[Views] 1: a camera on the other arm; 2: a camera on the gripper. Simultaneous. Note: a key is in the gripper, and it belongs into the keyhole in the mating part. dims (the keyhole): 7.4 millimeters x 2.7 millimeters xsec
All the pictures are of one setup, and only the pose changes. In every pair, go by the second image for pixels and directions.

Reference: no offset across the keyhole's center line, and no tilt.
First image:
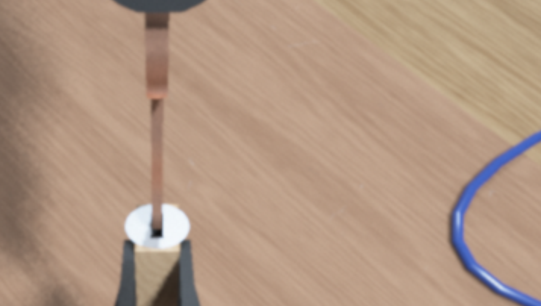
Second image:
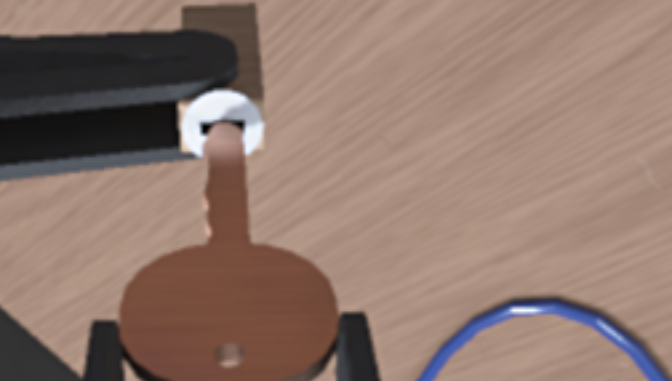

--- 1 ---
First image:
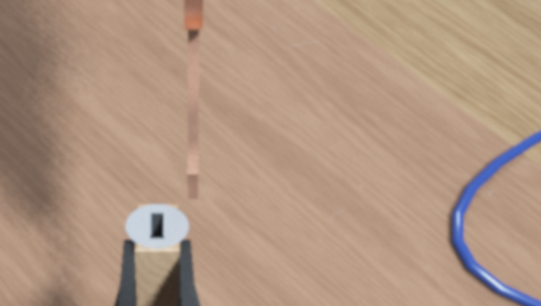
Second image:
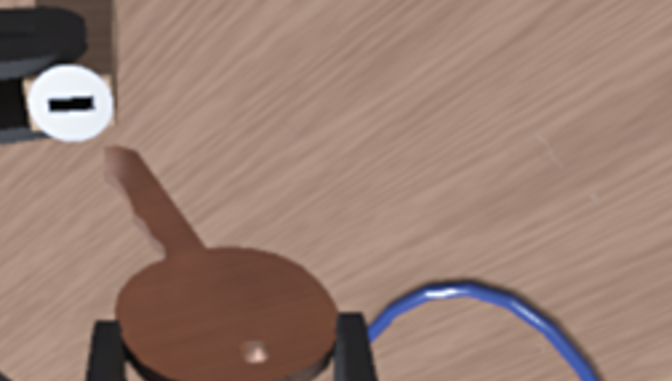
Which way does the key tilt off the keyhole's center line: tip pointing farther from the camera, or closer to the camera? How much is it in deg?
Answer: farther, 4.7 deg

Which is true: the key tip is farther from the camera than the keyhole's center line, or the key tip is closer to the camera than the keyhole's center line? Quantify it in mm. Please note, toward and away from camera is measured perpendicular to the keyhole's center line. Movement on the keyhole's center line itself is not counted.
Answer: farther, 6.3 mm

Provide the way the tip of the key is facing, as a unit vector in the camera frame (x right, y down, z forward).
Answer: [-0.38, -0.63, 0.67]

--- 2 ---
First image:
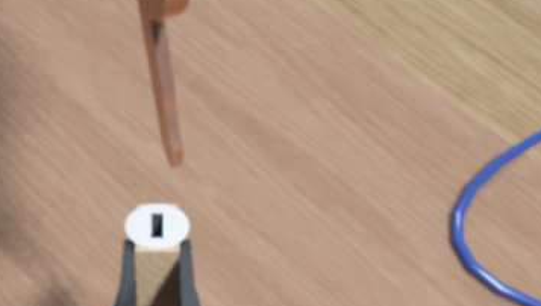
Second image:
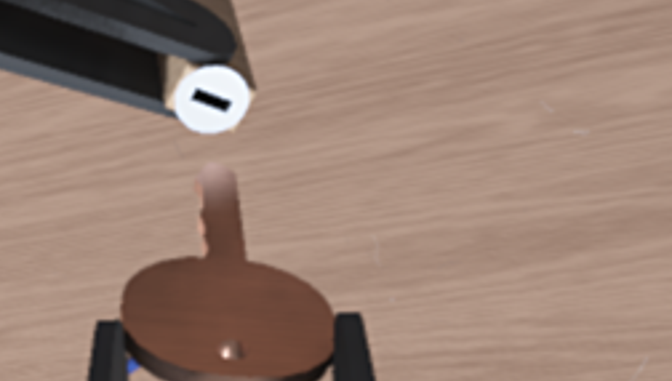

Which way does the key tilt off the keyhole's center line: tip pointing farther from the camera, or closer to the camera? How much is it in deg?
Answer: farther, 11.4 deg

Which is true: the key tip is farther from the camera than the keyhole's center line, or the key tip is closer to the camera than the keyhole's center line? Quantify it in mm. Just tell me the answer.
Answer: farther, 2.5 mm

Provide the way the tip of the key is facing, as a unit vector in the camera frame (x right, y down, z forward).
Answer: [-0.03, -0.61, 0.79]

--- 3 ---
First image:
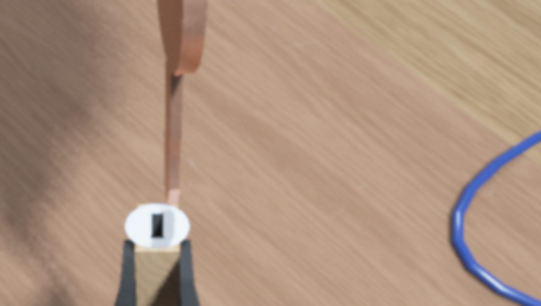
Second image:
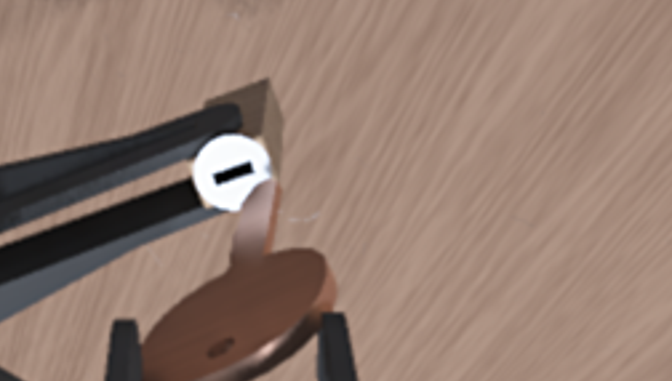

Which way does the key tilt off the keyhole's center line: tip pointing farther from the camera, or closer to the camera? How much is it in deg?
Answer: closer, 1.2 deg

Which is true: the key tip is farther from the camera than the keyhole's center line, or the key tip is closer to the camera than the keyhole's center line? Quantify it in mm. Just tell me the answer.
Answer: farther, 0.5 mm

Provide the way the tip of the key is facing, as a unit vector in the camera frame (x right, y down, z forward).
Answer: [0.14, -0.56, 0.82]

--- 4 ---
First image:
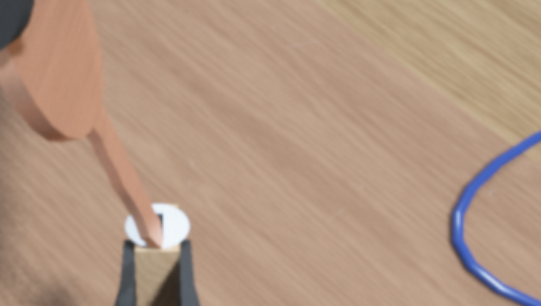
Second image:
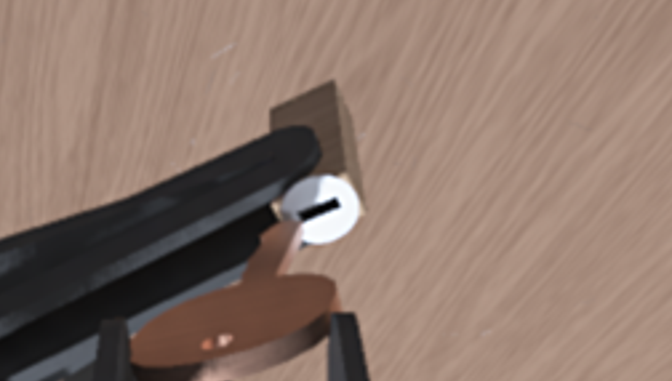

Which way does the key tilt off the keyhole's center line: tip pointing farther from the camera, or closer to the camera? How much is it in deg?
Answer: farther, 17.4 deg

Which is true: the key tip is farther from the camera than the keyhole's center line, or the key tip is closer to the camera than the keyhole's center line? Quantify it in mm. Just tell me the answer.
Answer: farther, 2.4 mm

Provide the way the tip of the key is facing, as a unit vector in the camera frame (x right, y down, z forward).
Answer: [0.23, -0.43, 0.87]

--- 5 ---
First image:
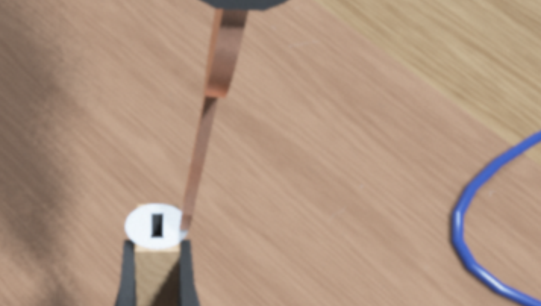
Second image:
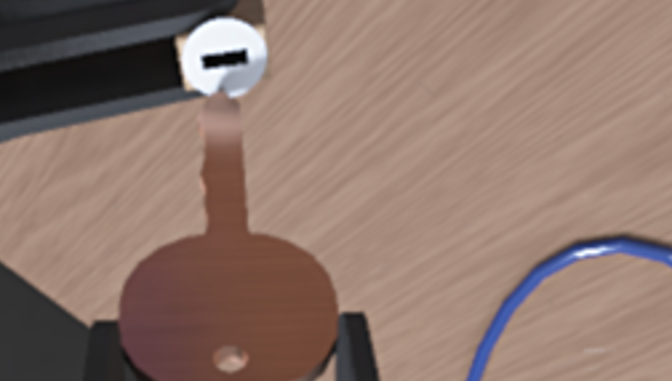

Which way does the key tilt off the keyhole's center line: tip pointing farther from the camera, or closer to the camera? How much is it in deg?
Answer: closer, 6.5 deg

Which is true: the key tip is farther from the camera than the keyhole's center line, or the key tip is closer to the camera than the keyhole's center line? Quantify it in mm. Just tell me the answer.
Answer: farther, 5.5 mm

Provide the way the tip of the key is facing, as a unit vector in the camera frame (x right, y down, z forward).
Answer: [-0.01, -0.79, 0.61]
